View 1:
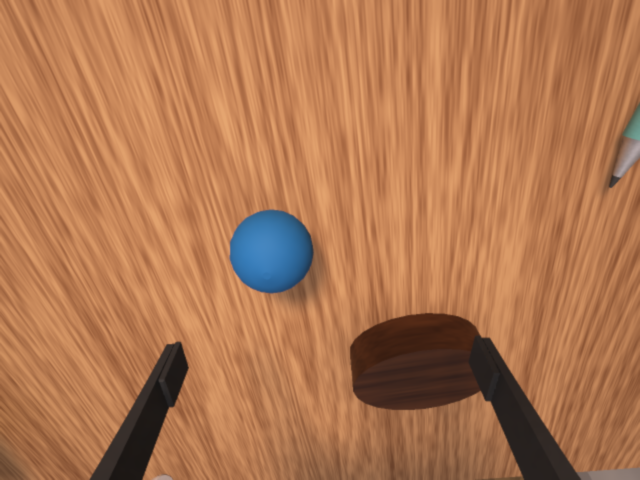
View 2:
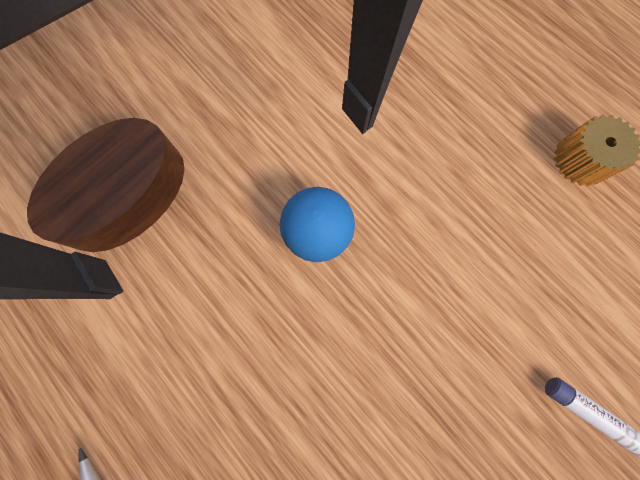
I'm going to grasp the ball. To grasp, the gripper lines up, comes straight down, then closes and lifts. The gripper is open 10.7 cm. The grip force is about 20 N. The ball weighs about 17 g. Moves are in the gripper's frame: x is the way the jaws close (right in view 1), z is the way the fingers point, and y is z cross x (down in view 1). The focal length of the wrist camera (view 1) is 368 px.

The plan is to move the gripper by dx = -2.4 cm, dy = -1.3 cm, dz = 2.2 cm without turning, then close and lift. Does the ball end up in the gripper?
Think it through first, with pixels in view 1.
Open fingertips: (138, 292) and (399, 286)
Their height above the table: 4.1 cm
Way in: clear.
Between the pads: nothing. They close 0.4 cm short of it.
Answer: No.
